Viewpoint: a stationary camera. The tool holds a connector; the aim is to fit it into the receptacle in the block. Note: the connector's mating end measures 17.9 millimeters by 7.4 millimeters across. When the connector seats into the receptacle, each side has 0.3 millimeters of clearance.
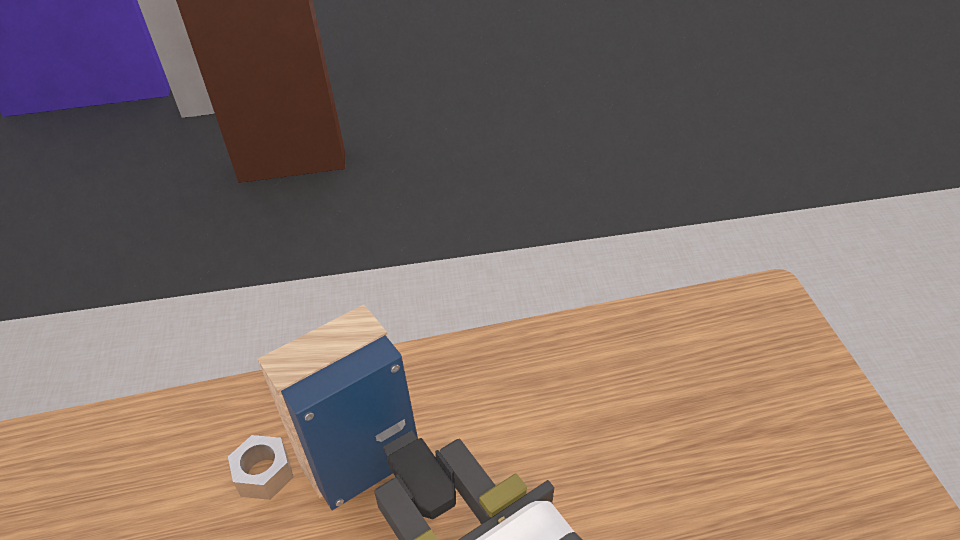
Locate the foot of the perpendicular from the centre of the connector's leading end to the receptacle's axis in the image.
(398, 441)
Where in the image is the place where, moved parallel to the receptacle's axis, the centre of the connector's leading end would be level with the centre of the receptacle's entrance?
(390, 431)
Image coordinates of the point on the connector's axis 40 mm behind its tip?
(434, 496)
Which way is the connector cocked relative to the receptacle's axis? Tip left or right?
Right
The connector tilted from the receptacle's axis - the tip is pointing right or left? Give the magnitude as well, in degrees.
Right, 2°
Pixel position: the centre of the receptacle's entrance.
(391, 431)
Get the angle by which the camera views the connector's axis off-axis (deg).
57°
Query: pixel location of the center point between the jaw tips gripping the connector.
(417, 470)
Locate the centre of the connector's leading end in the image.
(398, 441)
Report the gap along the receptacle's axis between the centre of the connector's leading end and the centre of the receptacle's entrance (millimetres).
8.2 mm
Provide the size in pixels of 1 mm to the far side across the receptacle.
1.0
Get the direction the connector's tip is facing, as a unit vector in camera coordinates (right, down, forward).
[-0.53, -0.57, 0.63]
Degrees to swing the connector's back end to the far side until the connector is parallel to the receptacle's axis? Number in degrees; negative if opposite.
1
